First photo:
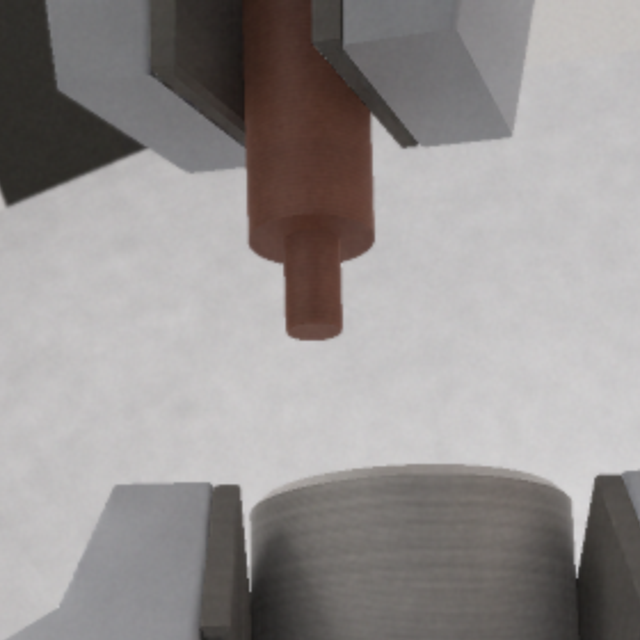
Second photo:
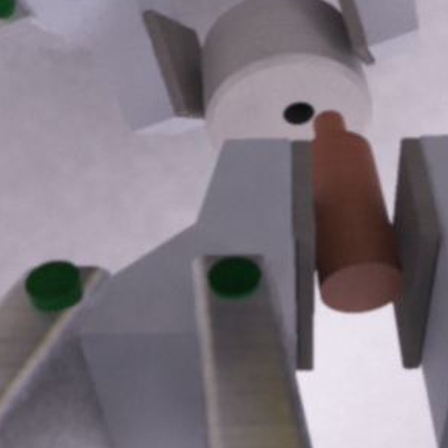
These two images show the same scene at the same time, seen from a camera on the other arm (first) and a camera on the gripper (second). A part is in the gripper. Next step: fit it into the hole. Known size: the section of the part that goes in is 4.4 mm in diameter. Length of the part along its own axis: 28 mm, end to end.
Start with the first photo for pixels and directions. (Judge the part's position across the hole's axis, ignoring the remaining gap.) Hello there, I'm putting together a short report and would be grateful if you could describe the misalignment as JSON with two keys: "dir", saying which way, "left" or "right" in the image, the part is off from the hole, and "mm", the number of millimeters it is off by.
{"dir": "left", "mm": 5}

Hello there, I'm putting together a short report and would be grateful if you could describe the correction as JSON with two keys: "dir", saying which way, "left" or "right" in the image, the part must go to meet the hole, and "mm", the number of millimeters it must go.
{"dir": "right", "mm": 5}

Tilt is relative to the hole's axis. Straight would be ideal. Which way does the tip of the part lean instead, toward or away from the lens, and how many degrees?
Away from the lens, 3°

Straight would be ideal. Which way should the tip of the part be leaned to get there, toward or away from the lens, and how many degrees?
Toward the lens, 3°

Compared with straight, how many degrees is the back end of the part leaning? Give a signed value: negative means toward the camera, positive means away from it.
-3°

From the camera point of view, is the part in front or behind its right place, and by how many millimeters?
In front, 8 mm

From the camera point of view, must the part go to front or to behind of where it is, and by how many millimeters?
To behind, 8 mm
